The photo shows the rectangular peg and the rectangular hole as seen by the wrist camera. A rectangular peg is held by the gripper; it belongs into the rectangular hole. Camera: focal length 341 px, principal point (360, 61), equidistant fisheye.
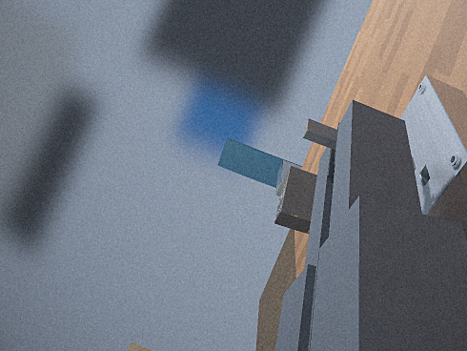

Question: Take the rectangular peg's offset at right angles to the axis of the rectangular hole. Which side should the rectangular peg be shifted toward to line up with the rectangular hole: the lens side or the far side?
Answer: the lens side
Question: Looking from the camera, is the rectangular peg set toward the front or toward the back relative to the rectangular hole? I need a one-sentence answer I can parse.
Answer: It is set toward the back.
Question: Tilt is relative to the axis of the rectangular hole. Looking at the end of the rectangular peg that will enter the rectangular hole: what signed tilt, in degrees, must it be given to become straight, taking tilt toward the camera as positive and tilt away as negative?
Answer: 3°
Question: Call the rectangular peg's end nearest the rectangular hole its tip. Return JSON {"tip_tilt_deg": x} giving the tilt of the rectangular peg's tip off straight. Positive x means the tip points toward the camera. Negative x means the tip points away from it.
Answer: {"tip_tilt_deg": -3}
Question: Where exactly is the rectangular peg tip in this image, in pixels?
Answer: (411, 165)
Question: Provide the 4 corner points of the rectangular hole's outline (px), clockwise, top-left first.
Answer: (425, 166), (429, 178), (423, 186), (419, 173)
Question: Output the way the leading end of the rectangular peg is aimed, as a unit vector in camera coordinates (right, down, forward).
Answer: [0.88, 0.39, 0.26]
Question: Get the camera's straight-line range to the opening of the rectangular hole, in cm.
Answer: 13.9 cm
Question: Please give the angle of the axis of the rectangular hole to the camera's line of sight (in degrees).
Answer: 61°
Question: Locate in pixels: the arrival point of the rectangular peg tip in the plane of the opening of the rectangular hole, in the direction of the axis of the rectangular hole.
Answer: (422, 169)
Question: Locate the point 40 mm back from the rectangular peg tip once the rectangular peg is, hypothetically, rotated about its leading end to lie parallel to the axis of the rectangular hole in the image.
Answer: (319, 133)
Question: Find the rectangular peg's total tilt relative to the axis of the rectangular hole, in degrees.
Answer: 3°
